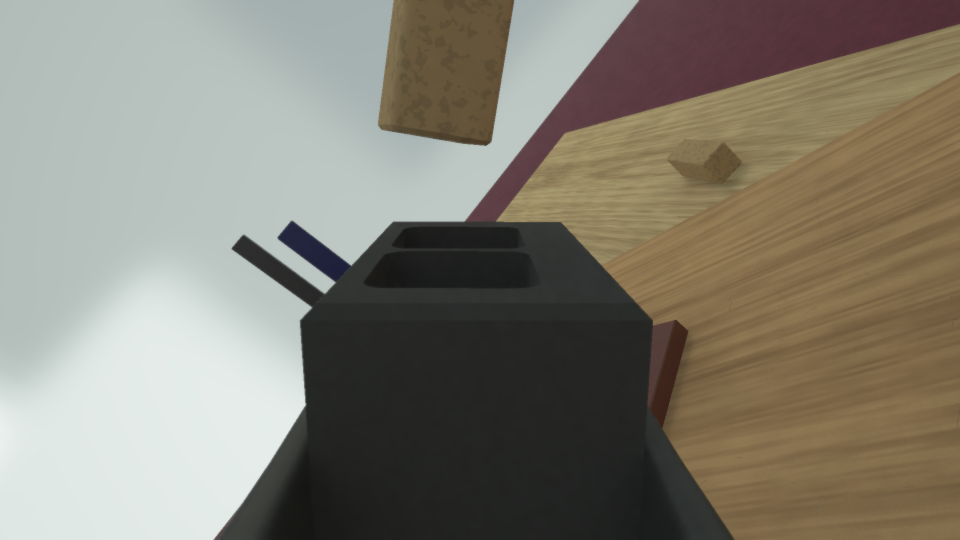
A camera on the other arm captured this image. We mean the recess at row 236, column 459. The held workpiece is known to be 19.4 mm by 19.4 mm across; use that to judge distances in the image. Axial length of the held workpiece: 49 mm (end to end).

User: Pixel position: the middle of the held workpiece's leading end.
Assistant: (431, 137)

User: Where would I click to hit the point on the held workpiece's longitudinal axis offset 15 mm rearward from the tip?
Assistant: (442, 58)

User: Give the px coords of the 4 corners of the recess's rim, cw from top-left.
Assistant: (405, 226), (517, 226), (526, 248), (388, 248)

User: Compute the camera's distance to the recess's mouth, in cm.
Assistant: 11.0 cm

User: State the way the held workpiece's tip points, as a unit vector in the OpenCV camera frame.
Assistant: [-0.16, 0.97, 0.17]

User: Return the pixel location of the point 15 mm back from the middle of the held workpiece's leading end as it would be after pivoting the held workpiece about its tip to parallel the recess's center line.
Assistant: (430, 56)

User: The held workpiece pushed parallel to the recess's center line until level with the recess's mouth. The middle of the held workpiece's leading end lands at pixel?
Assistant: (432, 229)

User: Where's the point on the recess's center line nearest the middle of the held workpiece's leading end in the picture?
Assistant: (459, 137)

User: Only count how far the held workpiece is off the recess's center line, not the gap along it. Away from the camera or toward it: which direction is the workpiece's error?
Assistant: Away from the camera.

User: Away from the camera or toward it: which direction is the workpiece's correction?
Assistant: Toward the camera.

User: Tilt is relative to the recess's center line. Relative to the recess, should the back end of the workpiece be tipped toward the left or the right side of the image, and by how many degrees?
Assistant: Toward the left side, 9 degrees

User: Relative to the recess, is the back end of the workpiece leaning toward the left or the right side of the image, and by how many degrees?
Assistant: Toward the right side, 9 degrees

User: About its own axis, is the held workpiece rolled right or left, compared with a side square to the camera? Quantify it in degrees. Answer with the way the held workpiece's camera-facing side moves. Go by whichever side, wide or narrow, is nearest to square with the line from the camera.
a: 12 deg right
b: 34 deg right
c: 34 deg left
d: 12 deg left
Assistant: a

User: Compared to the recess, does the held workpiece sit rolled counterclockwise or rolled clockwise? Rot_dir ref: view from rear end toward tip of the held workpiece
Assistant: Counterclockwise

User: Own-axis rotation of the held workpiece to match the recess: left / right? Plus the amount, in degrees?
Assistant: 16 deg left
